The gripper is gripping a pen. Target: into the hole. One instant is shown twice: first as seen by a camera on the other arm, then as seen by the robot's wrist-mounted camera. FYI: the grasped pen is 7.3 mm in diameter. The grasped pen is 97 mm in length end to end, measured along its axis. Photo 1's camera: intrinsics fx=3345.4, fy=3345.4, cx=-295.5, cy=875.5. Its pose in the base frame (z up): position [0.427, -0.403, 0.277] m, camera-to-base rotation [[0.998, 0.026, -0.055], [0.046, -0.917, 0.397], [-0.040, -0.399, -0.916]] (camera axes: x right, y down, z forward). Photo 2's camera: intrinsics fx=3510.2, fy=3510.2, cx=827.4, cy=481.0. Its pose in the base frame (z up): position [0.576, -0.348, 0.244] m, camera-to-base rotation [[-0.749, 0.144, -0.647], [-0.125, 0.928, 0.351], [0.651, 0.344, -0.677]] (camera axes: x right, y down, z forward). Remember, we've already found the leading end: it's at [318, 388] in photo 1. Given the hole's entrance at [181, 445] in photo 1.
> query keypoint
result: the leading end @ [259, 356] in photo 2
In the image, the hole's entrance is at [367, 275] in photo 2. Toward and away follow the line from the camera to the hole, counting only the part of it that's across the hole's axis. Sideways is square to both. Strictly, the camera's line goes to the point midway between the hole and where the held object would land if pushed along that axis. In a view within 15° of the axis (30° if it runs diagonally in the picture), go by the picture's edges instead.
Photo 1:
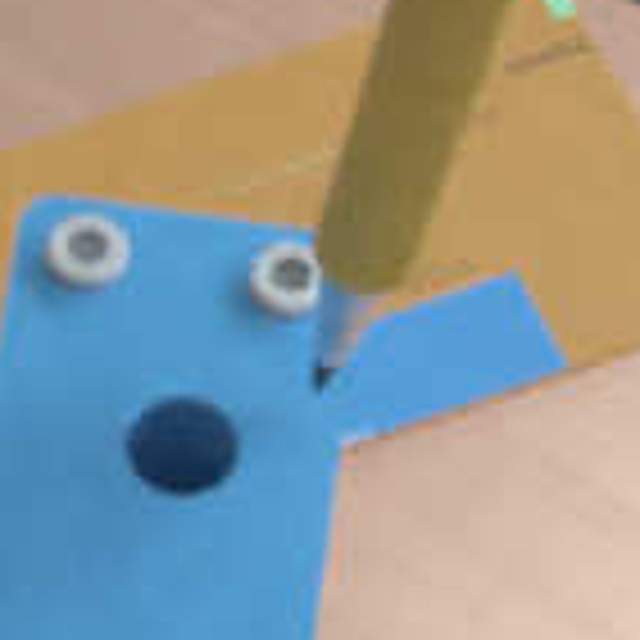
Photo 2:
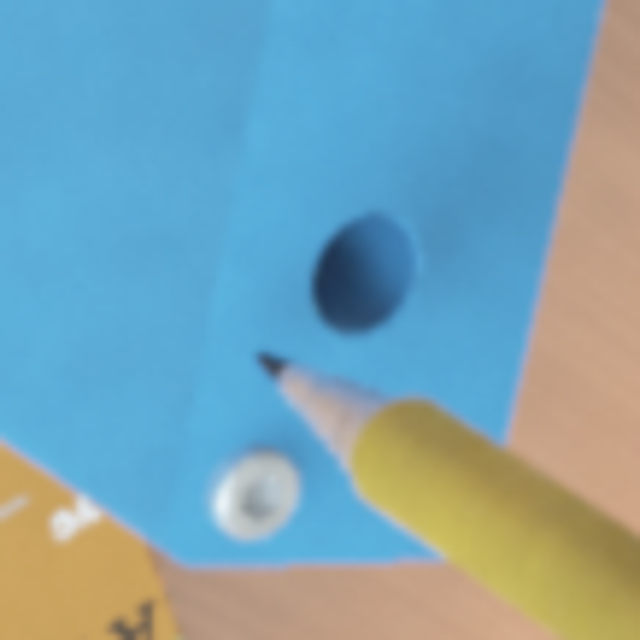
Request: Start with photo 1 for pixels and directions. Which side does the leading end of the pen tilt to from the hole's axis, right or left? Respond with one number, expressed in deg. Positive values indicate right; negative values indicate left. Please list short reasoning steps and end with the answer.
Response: Leading end at [318, 388]
30 mm back along its center line: [403, 138]
If it were straight, that would be at [377, 140]
The difference has a component of 25.1 px right
At about 15.68 px/mm, that's 25.1 / 15.68 = 1.6 mm
Its tail end leans asin(1.6 / 30) = 3° that way, so its leading end points left
=> -3

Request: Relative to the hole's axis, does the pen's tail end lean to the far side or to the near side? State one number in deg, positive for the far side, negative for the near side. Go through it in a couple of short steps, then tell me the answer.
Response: If it were straight, the pen would be seen about 33° from end-on
It's seen about 34° from end-on
Its tail end leans 34 - 33 = 1° to the far side, so its leading end points to the near side
=> 1

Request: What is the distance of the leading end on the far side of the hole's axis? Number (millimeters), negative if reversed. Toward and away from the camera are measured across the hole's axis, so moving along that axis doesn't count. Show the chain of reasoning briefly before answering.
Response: Photo 1: leading end at [318, 388], hole at [181, 445]
Photo 2: leading end at [259, 356], hole at [367, 275]
Let g be the gap along the axis, d the offset away from photo 1's camera, and s the offset to the right in photo 1
s ≈ 8.8 mm
In photo 1 it looks 5.6 mm out along the axis: 0.52 g + 0.85 d - 0.03 s = 5.6
In photo 2 it looks 7.7 mm across the axis (down is positive): 0.95 d + 0.31 s = 7.7
Solving: g = 2.7 mm, d = 5.2 mm
=> 5.2
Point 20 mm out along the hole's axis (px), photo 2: [549, 374]
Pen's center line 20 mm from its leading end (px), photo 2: [425, 468]
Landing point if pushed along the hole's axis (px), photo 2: [236, 342]
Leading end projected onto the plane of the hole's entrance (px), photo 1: [313, 407]
